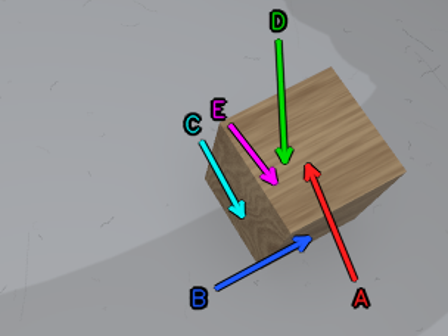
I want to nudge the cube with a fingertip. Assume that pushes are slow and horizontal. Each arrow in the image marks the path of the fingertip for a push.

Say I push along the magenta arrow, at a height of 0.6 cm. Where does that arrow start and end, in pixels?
From (230, 125) to (274, 182)

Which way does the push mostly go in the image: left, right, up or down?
down

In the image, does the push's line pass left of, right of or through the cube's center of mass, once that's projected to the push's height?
Through it

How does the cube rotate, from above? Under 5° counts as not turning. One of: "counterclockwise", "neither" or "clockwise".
neither
